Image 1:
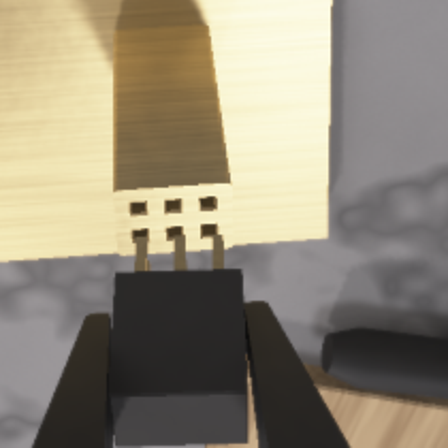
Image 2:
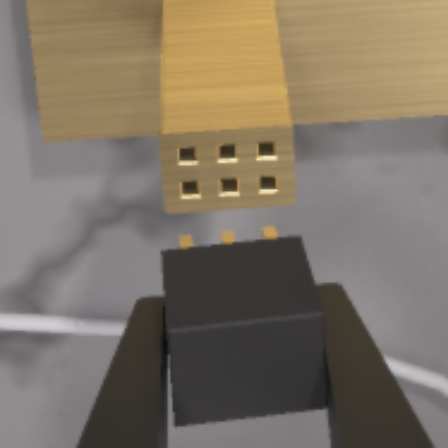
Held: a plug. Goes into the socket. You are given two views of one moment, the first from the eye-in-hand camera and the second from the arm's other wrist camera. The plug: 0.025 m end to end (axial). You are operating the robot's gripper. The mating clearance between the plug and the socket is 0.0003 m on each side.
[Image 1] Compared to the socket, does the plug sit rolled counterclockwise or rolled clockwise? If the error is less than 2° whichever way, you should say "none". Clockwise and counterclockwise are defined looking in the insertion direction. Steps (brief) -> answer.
Across its tip, its midline runs from (137, 252) to (223, 249)
Matched to the socket, that would run from (137, 252) to (223, 250)
So it's rolled about 0°
Final answer: none
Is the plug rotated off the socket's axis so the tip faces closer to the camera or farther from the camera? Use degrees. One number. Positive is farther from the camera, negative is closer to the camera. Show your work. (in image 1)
Tip at (180, 251)
20 mm back along its center line: (180, 385)
If it were straight, that would be at (189, 367)
The difference has a component of 20.0 px farther from the camera
At about 5.98 px/mm, that's 20.0 / 5.98 = 3.3 mm
Its tail end leans asin(3.3 / 20) = 9° that way, so its tip points closer to the camera
Final answer: -9
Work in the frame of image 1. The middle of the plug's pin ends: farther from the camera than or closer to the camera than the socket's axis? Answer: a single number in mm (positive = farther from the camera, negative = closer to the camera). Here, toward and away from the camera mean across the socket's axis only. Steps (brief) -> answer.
Image 1: tip at (180, 251), socket at (174, 219)
Image 2: tip at (228, 256), socket at (228, 170)
Let g be the gap along the axis, d the offset away from image 1's camera, and s the offset to the right in image 1
s ≈ 0.6 mm
In image 1 it looks 4.2 mm out along the axis: 0.65 g + 0.76 d = 4.2
In image 2 it looks 10.2 mm out along the axis: 0.56 g - 0.83 d + 0.01 s = 10.2
Solving: g = 11.6 mm, d = -4.4 mm
Final answer: -4.4
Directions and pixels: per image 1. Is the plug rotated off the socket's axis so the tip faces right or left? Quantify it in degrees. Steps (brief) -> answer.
Tip at (180, 251)
20 mm back along its center line: (180, 385)
If it were straight, that would be at (189, 367)
The difference has a component of 10.2 px left
At about 8.3 px/mm, that's 10.2 / 8.3 = 1.2 mm
Its tail end leans asin(1.2 / 20) = 3° that way, so its tip points right
Final answer: 3° right
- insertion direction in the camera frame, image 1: [-0.06, -0.45, 0.89]
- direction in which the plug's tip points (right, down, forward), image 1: [0.00, -0.59, 0.81]
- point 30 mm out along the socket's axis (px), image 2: (237, 330)
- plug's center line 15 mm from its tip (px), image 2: (240, 321)
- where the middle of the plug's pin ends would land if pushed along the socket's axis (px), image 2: (225, 199)
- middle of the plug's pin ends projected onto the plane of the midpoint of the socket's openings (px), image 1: (176, 195)
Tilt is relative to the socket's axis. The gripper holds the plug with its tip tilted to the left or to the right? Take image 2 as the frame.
The tip is tilted to the left.
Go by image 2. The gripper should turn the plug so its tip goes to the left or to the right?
So the tip goes to the right.
